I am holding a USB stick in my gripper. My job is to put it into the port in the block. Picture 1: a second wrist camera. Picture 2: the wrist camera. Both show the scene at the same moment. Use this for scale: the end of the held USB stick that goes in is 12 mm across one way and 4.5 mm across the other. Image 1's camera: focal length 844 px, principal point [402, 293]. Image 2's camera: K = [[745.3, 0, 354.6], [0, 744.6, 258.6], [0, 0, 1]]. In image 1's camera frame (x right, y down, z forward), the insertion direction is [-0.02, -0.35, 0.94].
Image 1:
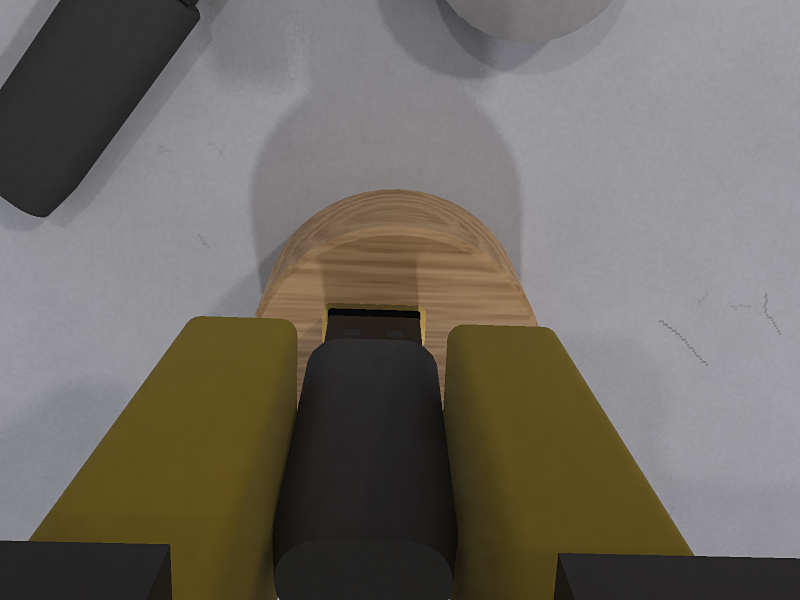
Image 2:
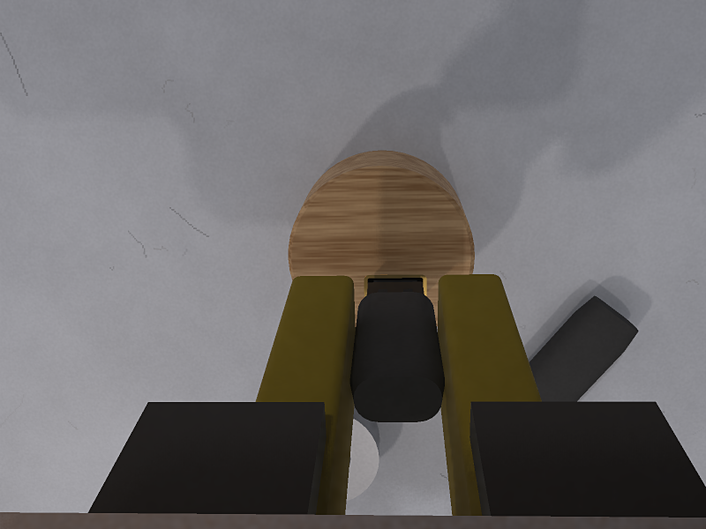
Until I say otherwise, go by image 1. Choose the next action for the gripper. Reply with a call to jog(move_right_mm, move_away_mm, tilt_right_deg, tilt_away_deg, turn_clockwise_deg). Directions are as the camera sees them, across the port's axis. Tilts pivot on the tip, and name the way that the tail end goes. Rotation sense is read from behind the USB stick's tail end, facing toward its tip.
jog(0.0, 0.0, 0, 0, 0)
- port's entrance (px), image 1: [373, 326]
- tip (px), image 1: [373, 331]
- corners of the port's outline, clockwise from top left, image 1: [328, 307], [420, 310], [418, 344], [327, 341]
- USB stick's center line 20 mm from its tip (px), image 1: [370, 403]
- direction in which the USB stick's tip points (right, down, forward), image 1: [-0.02, -0.35, 0.94]
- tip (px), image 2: [395, 291]
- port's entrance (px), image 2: [395, 288]
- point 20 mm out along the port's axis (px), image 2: [395, 322]
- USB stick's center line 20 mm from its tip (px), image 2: [396, 326]
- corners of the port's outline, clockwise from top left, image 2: [367, 278], [423, 277], [423, 298], [367, 298]
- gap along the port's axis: 2.0 mm
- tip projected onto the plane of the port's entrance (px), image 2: [395, 288]
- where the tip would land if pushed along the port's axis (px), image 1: [374, 326]
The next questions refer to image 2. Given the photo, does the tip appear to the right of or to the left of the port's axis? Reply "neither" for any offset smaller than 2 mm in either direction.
neither
